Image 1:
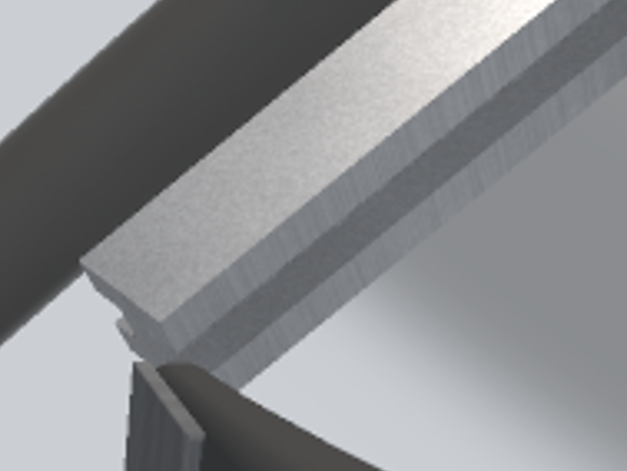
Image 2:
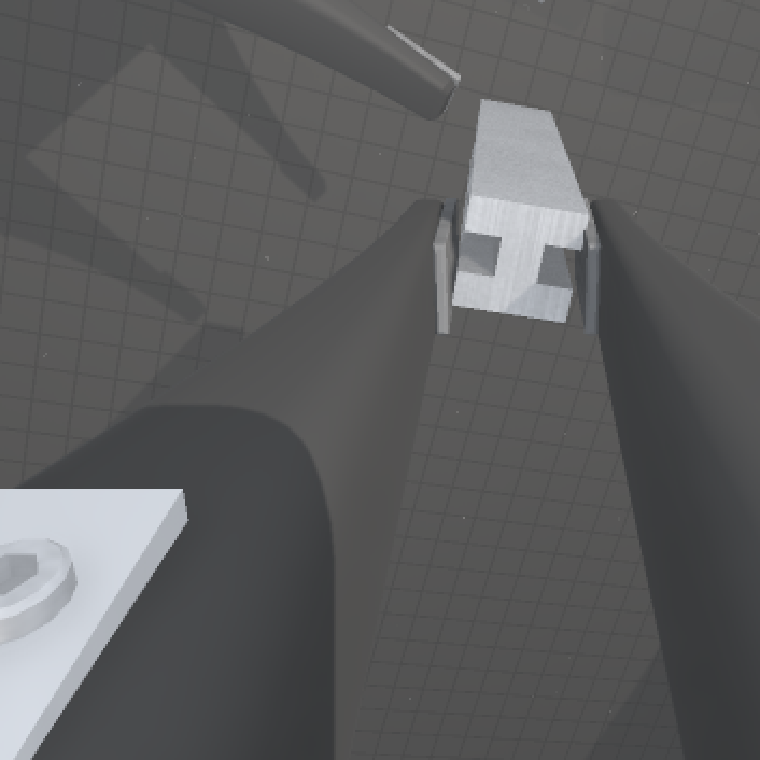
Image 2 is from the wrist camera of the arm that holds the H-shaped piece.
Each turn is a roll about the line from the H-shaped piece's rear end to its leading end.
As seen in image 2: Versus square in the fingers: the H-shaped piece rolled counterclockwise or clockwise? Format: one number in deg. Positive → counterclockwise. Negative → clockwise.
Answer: -10
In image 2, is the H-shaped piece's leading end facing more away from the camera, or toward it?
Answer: Away
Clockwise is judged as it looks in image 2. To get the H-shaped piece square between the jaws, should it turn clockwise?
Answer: No
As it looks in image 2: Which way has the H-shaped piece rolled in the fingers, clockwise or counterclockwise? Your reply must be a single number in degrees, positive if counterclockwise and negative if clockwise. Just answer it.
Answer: -10
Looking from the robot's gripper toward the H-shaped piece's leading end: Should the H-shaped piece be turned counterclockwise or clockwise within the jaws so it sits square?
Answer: Counterclockwise
